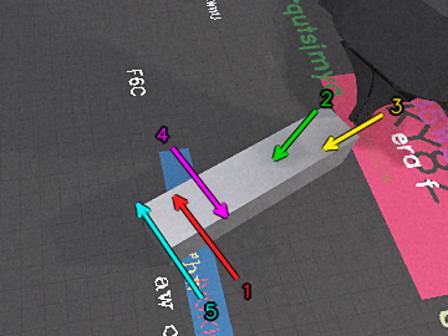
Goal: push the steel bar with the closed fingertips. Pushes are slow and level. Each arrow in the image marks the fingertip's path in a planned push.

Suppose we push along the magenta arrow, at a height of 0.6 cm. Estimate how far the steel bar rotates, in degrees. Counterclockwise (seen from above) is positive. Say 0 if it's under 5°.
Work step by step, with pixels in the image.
The push goes from [173, 148] to [225, 215].
In the image, it goes mostly down.
The center of mass is at [252, 182]. Projected to the push's height, it's at [250, 188].
The push's line passes left of the center of mass.
Pushing down, left of the center of mass, turns it counterclockwise.
Answer: 24
